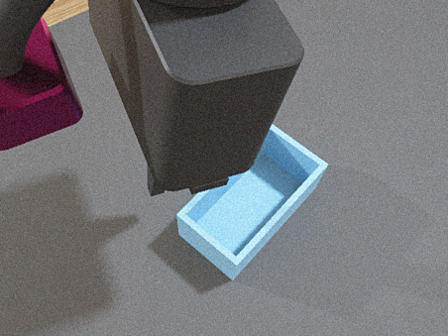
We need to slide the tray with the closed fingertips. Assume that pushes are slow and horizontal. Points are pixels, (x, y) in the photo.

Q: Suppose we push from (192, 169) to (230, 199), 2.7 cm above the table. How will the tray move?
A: It slides, and turns counterclockwise by about 15° (seen from above).

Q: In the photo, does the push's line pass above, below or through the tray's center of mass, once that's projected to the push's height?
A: Below it

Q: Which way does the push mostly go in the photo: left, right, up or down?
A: right
